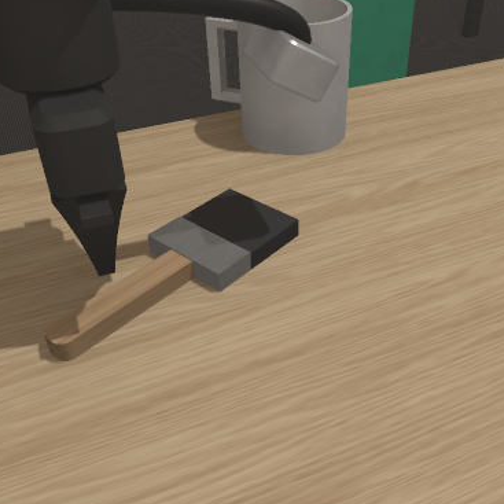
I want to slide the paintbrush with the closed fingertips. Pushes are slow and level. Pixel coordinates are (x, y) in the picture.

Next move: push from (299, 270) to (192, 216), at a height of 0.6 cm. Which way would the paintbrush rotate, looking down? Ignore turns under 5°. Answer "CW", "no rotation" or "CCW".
CCW
